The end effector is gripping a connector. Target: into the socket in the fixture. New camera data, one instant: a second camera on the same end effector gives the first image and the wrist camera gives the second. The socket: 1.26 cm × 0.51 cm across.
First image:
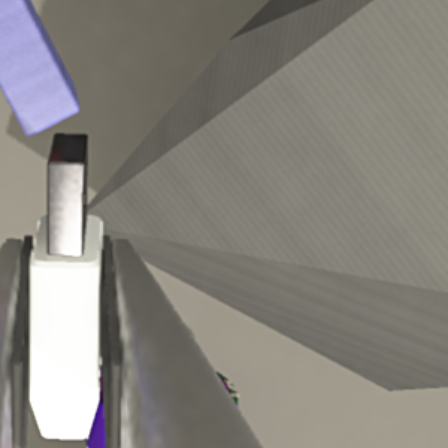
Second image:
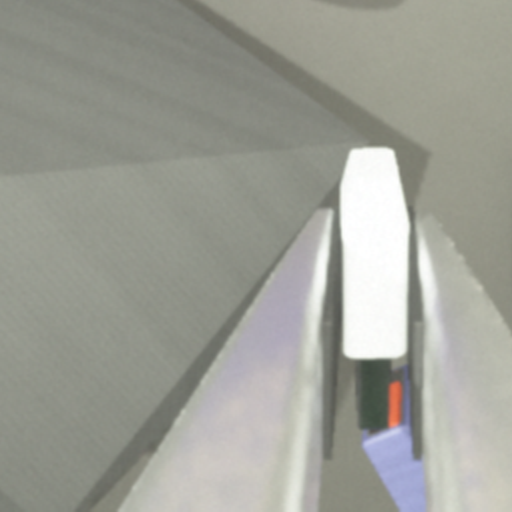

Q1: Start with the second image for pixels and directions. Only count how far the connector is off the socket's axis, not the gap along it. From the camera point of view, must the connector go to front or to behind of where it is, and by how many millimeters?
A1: To behind, 5.1 mm
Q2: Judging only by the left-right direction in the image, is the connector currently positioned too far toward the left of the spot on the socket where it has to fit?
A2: Yes
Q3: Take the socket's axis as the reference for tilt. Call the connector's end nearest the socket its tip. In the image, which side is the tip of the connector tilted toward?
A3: Left
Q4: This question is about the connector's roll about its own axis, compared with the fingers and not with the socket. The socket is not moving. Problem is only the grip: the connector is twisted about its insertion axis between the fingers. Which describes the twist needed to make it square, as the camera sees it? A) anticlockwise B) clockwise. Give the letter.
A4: B
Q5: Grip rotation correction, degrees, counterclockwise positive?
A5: -3°
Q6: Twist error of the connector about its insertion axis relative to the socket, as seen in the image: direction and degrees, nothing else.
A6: counterclockwise 7°
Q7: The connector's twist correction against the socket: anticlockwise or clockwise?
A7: The twist correction is clockwise.
